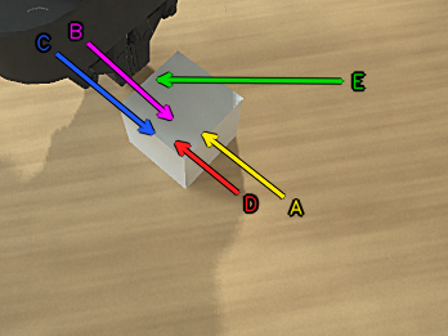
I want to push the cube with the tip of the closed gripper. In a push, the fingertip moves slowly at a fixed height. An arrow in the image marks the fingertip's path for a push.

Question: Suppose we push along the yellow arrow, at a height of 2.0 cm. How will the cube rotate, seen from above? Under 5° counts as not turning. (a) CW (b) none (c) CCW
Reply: b
